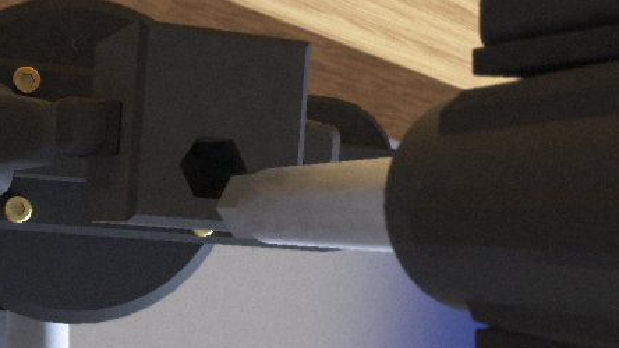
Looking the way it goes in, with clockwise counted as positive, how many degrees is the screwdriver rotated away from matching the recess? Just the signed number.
-7

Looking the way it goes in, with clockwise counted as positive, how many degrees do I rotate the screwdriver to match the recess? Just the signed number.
+7

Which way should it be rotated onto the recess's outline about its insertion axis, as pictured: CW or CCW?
CW

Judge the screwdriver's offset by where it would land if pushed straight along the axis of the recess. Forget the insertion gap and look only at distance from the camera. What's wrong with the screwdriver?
Too far from the camera.

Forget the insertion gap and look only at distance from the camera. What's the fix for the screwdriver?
Move it toward the camera.

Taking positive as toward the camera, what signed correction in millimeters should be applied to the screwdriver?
+1 mm

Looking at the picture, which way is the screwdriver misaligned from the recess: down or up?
Down

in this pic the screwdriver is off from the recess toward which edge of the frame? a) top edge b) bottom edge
b
